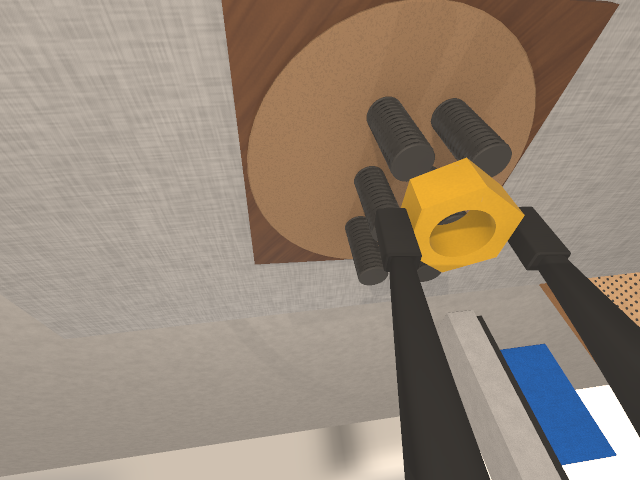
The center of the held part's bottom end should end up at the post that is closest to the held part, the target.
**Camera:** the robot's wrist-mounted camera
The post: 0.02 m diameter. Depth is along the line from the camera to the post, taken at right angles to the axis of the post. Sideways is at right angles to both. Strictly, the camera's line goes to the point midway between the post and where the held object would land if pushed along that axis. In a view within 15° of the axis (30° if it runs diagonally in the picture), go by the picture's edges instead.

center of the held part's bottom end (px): (445, 203)
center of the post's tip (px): (413, 164)
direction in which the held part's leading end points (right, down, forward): [0.00, -0.68, 0.73]
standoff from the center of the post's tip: 29.0 mm
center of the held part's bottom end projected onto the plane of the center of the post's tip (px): (418, 158)
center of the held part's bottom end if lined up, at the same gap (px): (439, 209)
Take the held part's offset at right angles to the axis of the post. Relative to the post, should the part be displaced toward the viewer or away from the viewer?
Away from the viewer
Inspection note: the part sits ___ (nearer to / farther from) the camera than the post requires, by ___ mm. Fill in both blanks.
Nearer to, 1.1 mm
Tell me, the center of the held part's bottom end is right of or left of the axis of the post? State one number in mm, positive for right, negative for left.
2.9
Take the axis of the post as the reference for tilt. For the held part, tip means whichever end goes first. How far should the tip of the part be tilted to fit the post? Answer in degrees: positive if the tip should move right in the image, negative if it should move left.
-3°
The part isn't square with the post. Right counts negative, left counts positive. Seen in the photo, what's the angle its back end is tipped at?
3°
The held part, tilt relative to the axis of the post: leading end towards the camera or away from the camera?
away
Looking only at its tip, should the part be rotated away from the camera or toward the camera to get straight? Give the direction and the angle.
Toward the camera, 8°
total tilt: 9°
